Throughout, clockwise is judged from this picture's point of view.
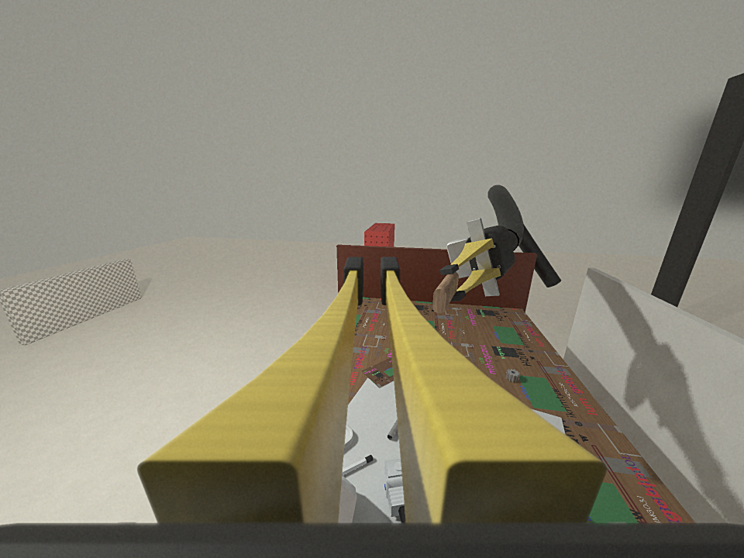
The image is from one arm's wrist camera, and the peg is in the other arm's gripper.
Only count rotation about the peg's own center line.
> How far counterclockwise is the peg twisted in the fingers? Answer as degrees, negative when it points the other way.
-20
